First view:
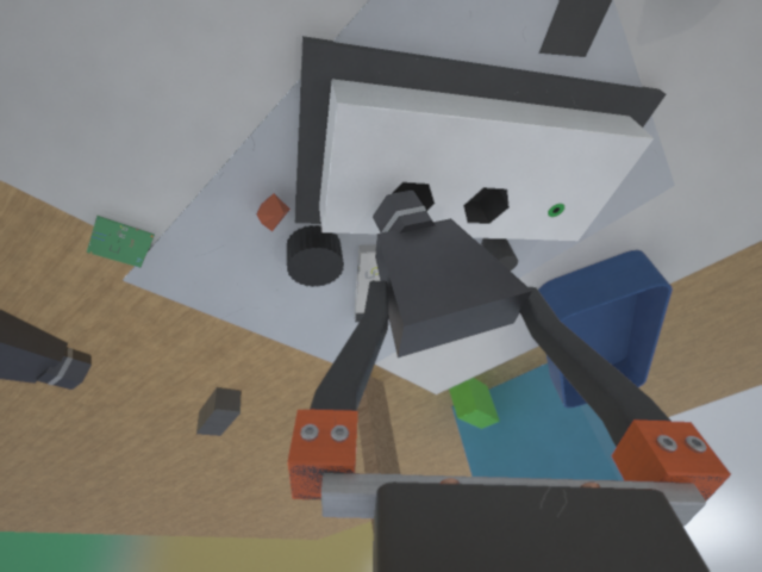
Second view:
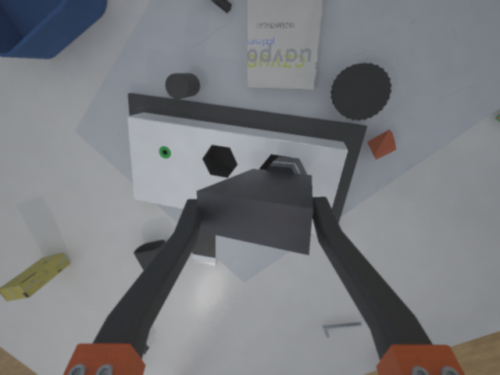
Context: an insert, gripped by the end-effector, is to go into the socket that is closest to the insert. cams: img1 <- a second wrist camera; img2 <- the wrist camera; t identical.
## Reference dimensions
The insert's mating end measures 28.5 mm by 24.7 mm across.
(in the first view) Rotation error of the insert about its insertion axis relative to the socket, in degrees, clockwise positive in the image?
-8
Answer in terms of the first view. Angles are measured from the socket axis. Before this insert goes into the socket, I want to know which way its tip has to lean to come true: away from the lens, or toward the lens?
Away from the lens
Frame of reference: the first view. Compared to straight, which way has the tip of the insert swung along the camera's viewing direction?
Toward the camera
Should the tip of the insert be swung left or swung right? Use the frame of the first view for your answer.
It should be swung right.
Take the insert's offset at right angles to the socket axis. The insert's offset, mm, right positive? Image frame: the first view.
-8 mm
